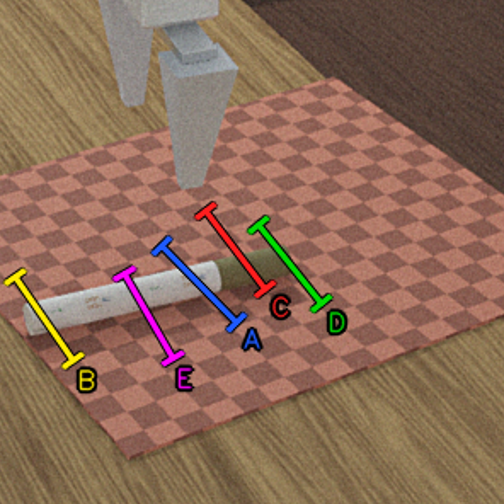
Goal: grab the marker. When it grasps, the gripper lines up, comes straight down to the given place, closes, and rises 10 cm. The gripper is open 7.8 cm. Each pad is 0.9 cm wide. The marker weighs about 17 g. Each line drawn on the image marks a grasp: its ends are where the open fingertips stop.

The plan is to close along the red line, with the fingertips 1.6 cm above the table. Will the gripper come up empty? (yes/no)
yes
